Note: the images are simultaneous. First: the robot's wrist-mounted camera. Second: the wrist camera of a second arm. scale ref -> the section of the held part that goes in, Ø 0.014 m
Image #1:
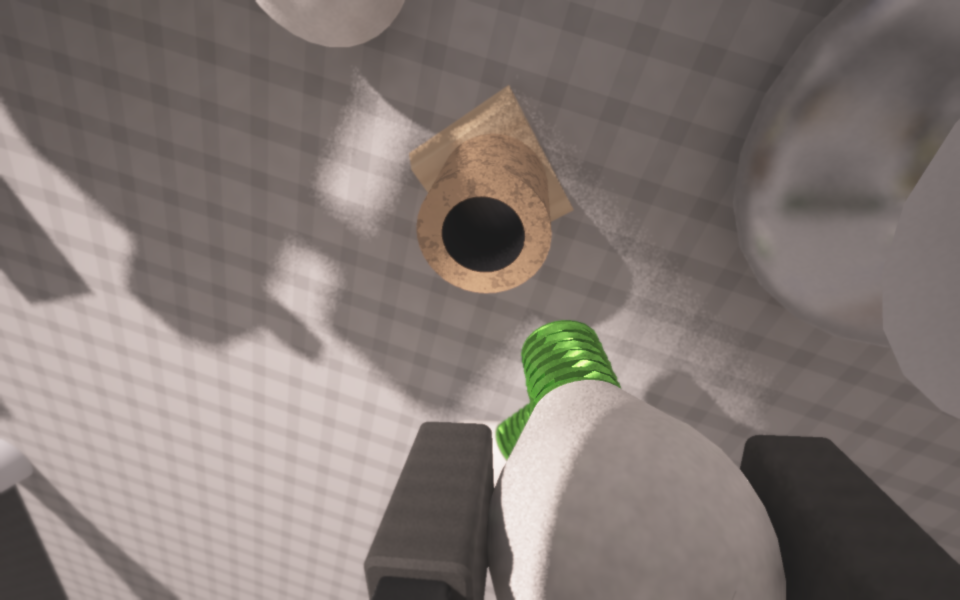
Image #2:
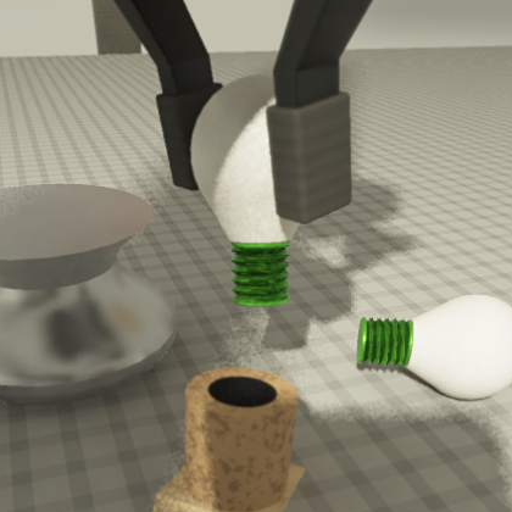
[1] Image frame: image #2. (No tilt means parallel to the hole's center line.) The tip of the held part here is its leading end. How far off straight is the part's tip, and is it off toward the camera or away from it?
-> 8°, toward the camera

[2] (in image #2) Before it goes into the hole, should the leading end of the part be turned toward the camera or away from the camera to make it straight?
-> away

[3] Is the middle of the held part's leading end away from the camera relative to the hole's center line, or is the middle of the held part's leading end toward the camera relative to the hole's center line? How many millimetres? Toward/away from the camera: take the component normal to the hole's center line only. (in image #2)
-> Away, 20.0 mm

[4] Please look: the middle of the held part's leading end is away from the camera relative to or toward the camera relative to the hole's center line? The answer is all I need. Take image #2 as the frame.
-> Away

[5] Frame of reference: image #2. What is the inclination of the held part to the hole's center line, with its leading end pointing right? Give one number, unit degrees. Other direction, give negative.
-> 5

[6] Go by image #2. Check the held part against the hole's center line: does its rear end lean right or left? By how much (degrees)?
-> Left, 5°
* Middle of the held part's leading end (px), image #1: (559, 349)
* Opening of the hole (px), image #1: (483, 236)
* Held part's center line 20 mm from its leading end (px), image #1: (591, 450)
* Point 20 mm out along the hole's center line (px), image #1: (469, 298)
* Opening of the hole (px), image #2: (242, 391)
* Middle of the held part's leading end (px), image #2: (260, 301)
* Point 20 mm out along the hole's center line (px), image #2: (249, 302)
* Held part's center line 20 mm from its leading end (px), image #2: (260, 211)
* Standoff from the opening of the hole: 14.0 mm
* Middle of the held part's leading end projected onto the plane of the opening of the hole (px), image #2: (255, 356)
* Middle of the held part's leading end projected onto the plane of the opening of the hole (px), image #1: (555, 302)

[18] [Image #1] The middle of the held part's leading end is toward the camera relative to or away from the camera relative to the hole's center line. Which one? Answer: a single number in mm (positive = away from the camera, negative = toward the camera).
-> 14.0

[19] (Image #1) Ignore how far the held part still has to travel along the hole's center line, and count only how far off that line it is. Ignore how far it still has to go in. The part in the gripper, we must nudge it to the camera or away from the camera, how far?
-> To the camera, 14.0 mm.
